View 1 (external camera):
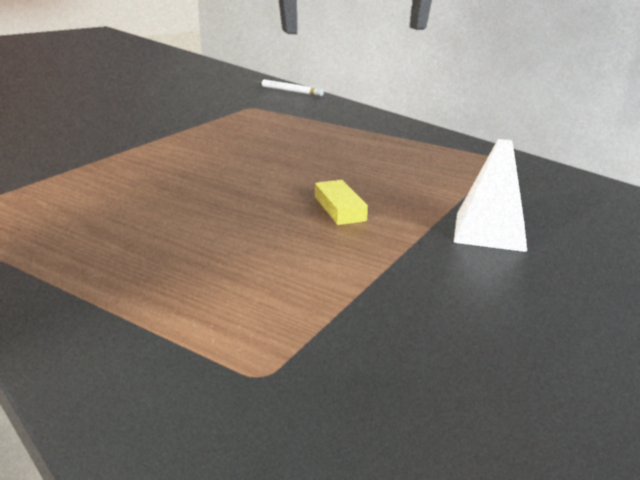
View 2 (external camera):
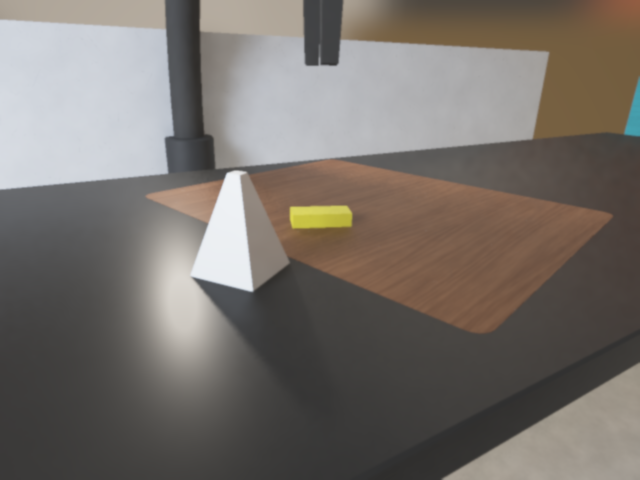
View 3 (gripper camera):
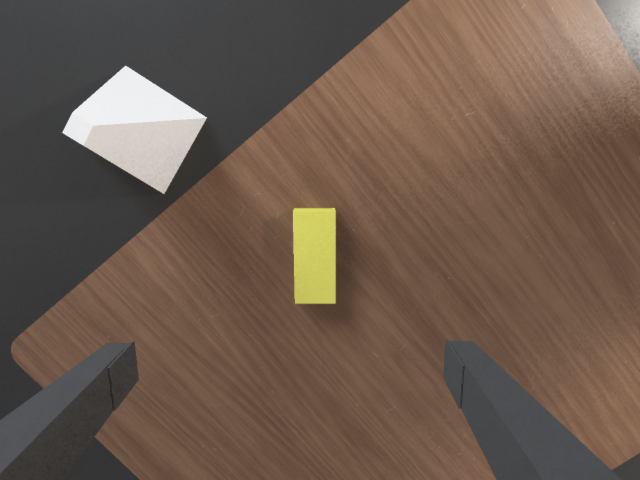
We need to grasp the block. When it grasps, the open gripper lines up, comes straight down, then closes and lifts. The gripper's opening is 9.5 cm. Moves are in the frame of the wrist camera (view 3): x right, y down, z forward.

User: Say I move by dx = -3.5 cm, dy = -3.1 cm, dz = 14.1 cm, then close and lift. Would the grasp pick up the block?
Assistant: No

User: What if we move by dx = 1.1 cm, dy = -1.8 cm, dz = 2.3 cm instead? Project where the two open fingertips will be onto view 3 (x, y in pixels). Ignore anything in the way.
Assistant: (195, 293) and (457, 291)
